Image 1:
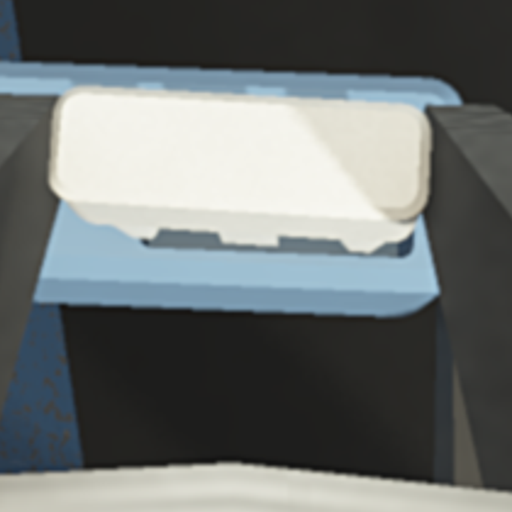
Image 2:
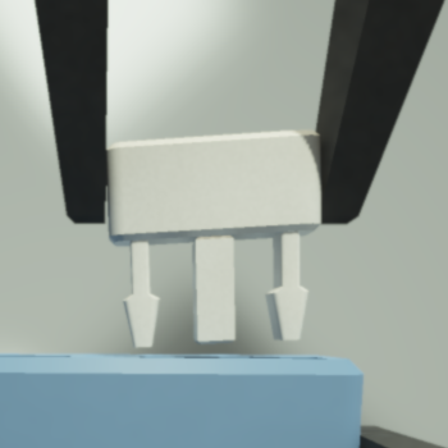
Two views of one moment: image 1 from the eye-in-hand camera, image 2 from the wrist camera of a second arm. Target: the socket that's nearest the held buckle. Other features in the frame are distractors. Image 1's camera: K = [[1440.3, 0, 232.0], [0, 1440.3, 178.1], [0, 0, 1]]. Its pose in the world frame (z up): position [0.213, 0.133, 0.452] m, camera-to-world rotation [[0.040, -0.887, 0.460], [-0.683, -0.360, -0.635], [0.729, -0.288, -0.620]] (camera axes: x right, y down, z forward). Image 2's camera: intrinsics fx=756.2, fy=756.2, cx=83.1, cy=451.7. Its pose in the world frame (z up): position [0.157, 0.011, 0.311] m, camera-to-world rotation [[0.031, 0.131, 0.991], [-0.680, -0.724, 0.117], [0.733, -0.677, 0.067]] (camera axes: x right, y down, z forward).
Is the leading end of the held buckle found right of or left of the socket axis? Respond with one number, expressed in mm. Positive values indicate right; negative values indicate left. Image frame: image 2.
-2.9
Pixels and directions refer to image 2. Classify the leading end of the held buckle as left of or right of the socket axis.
left
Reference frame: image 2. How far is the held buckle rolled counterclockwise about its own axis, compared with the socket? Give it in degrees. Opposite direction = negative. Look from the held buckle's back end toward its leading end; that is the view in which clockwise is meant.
-2
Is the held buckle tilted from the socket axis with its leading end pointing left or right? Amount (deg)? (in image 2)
right, 3°
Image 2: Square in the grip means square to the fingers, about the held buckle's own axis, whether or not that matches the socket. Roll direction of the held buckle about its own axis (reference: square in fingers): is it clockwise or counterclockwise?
clockwise
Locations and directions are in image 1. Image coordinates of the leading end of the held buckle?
(252, 210)
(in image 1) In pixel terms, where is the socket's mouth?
(277, 216)
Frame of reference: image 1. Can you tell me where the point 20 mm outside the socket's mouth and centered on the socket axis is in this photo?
(282, 184)
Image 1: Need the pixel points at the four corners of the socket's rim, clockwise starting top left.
(142, 173), (415, 184), (413, 258), (138, 247)
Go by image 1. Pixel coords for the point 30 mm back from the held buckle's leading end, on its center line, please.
(239, 157)
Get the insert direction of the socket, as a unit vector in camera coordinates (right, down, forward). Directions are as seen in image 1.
[0.00, 0.19, 0.98]
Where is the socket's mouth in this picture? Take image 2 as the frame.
(230, 357)
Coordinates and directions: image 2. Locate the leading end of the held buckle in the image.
(214, 342)
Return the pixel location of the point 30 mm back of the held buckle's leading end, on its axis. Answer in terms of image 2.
(210, 164)
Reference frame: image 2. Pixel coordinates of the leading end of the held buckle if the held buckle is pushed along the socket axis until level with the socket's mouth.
(213, 357)
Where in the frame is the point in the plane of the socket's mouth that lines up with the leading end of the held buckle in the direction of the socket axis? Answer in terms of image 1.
(252, 213)
